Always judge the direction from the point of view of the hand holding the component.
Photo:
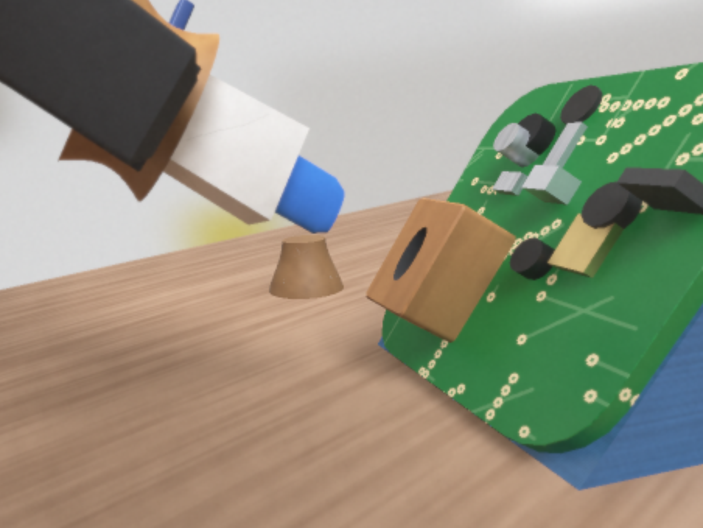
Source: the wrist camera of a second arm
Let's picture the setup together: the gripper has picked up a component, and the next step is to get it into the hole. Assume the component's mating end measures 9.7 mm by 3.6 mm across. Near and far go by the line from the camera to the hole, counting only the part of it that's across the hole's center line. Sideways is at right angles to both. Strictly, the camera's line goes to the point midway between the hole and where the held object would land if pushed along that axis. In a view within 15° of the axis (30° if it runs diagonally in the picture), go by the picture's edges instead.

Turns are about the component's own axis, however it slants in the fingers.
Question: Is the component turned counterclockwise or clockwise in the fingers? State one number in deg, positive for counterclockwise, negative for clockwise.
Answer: 15
